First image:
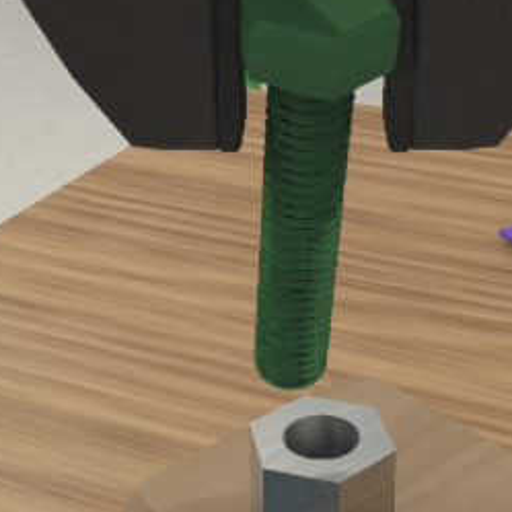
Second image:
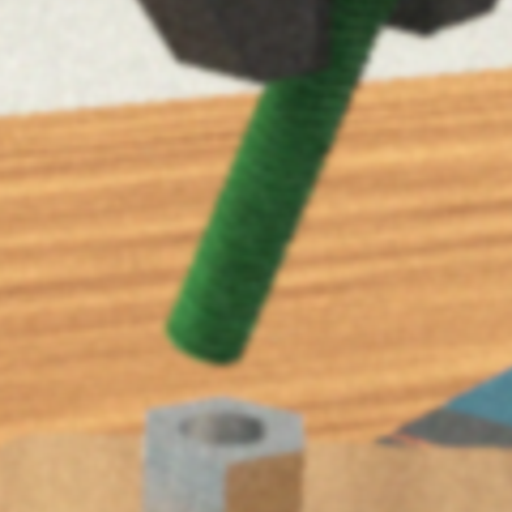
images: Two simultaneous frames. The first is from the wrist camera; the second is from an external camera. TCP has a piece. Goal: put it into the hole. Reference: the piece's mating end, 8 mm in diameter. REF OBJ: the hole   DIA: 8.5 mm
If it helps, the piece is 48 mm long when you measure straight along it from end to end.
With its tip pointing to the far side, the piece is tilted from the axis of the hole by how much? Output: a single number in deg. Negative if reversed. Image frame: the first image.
+20
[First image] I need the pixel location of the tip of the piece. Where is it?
x=290, y=362
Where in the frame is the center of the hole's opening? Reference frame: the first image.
x=321, y=436
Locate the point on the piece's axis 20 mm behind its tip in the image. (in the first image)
x=300, y=229
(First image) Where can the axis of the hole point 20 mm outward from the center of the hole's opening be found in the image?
x=321, y=270
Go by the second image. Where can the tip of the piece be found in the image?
x=203, y=342
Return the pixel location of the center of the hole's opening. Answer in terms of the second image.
x=224, y=428
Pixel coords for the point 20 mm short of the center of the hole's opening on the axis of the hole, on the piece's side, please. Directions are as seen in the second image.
x=233, y=220
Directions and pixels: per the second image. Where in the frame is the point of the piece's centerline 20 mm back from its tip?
x=280, y=159
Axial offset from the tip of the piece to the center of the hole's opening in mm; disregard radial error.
9.2 mm
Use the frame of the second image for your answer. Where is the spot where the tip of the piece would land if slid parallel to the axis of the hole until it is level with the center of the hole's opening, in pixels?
x=199, y=437
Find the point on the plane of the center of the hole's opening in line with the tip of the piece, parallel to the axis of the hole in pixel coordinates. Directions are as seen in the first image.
x=290, y=436
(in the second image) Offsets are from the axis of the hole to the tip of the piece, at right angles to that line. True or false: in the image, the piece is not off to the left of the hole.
False
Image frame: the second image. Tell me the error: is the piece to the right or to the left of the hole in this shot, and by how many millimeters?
To the left, 2.2 millimeters
